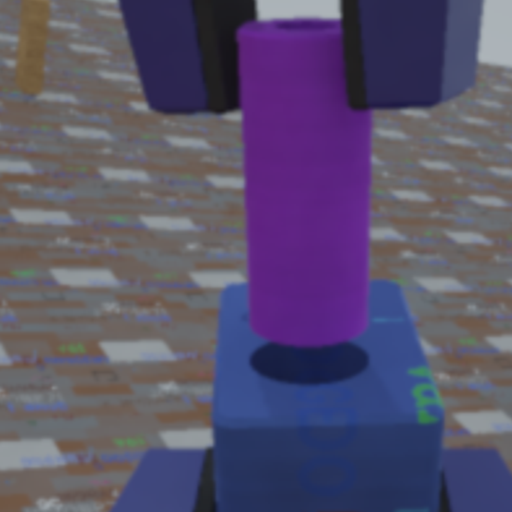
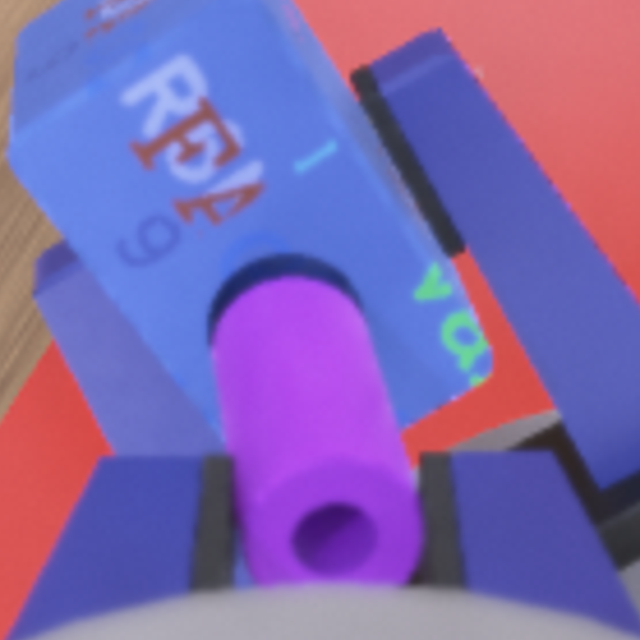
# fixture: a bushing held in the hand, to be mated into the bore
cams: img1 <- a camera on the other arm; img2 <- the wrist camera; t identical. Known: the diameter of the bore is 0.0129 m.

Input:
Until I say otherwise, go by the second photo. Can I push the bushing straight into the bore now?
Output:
Yes. It's lined up and straight, so push it straight in.
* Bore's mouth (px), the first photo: (309, 359)
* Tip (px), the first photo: (308, 322)
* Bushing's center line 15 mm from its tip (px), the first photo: (307, 176)
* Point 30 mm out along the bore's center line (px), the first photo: (307, 55)
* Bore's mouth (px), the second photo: (286, 327)
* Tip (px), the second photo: (291, 351)
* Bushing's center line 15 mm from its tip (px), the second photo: (312, 442)
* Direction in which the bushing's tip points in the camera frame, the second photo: [-0.13, -0.53, 0.84]
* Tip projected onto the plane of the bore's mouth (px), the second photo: (286, 328)
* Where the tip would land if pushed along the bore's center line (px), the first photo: (308, 359)
